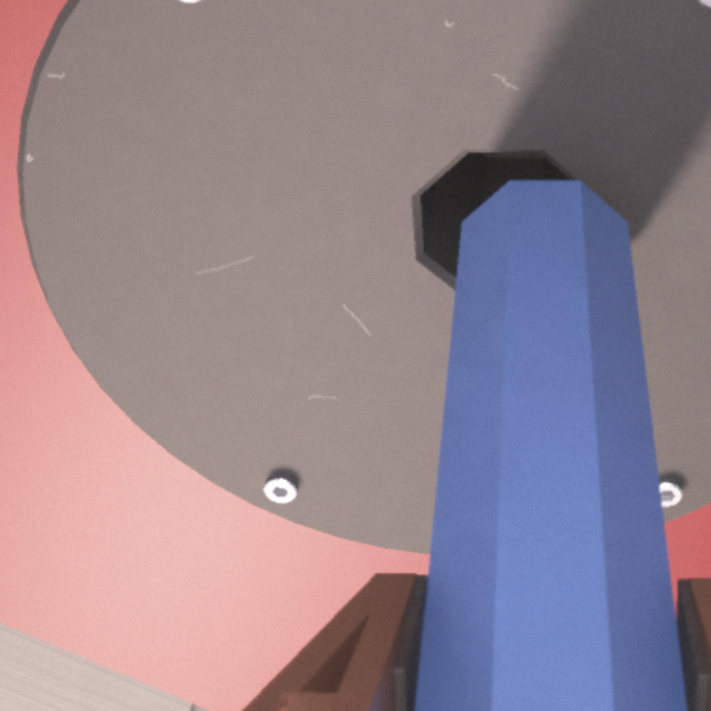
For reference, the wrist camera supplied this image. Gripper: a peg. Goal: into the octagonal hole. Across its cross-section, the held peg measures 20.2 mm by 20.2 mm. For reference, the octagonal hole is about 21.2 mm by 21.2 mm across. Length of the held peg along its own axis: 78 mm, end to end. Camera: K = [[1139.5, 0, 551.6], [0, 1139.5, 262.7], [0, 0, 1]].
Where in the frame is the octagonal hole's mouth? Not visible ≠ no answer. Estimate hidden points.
(505, 230)

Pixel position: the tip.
(544, 250)

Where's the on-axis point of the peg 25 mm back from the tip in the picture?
(546, 383)

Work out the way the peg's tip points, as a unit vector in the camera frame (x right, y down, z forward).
[-0.01, -0.57, 0.82]

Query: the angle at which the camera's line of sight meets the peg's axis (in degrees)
34

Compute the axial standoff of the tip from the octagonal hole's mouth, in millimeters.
3.7

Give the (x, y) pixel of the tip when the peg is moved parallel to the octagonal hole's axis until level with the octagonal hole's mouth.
(545, 233)

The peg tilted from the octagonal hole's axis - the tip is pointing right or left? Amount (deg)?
1° left
